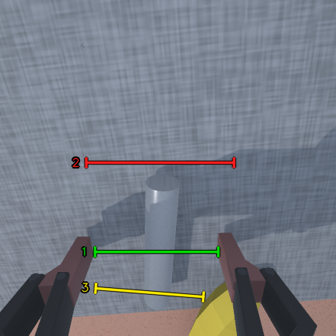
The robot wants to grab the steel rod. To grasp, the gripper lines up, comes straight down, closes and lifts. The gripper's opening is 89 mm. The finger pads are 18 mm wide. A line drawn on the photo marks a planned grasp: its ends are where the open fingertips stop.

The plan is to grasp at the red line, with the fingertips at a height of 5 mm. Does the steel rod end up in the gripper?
No
